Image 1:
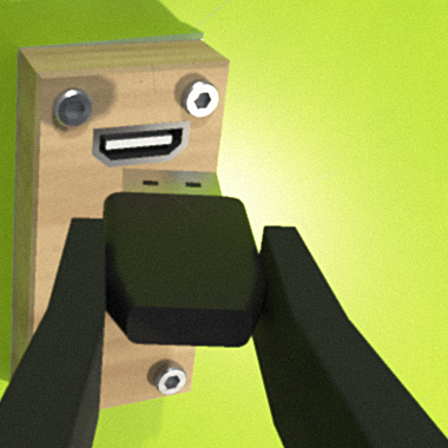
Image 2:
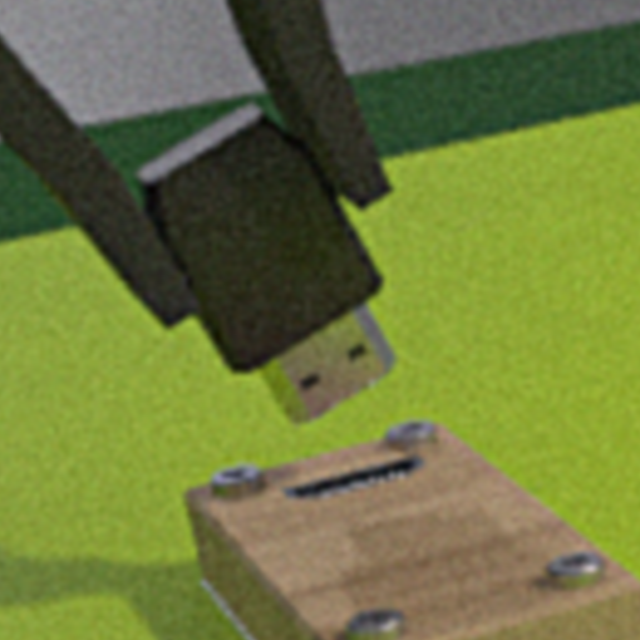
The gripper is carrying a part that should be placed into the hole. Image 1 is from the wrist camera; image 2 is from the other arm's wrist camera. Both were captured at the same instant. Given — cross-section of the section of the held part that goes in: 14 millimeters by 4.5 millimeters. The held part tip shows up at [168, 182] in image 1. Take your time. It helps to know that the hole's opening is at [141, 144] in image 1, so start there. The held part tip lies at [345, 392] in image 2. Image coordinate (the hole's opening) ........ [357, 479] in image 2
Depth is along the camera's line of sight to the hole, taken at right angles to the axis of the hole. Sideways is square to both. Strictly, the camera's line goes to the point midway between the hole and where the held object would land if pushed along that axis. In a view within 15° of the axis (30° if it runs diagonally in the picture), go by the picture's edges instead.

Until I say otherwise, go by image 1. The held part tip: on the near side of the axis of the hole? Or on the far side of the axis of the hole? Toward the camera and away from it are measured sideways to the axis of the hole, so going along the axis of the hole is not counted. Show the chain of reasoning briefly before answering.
Image 1: tip at [168, 182], hole at [141, 144]
Image 2: tip at [345, 392], hole at [357, 479]
Let g be the gap along the axis, d the offset away from image 1's camera, and s the offset to the right in image 1
s ≈ -0.6 mm
In image 1 it looks 6.9 mm out along the axis: 0.55 g + 0.84 d = 6.9
In image 2 it looks 9.7 mm out along the axis: 0.95 g - 0.19 d + 0.25 s = 9.7
Solving: g = 10.6 mm, d = 1.3 mm
So: Far side
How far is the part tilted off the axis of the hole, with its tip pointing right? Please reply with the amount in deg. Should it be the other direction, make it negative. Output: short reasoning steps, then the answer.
Tip at [168, 182]
30 mm back along its center line: [187, 313]
If it were straight, that would be at [267, 298]
The difference has a component of 69.9 px left
At about 8.54 px/mm, that's 69.9 / 8.54 = 8.2 mm
Its tail end leans asin(8.2 / 30) = 16° that way, so its tip points right
So: 16
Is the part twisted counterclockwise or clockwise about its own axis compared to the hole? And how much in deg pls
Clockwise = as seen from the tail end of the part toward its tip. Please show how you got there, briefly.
Across its tip, its midline runs from [121, 180] to [215, 184]
Matched to the hole, that would run from [121, 179] to [214, 185]
So it's rolled about 1° counterclockwise
So: 1° counterclockwise
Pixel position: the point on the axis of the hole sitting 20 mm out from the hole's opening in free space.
[192, 204]
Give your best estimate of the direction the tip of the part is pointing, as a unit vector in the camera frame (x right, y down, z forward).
[-0.01, -0.40, 0.92]
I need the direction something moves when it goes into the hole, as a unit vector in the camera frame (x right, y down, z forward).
[-0.32, -0.35, 0.88]
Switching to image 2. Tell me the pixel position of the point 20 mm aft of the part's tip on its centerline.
[257, 241]
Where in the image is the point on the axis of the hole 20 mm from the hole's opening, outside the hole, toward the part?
[321, 310]
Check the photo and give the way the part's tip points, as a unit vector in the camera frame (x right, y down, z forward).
[0.38, 0.74, 0.56]
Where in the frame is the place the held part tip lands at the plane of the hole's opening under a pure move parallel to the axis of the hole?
[363, 481]
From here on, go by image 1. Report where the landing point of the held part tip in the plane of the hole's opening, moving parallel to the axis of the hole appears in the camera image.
[142, 152]
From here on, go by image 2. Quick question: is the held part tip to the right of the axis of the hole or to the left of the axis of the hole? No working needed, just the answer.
Right
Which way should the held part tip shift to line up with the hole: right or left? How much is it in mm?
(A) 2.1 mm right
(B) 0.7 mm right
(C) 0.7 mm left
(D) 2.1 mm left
C
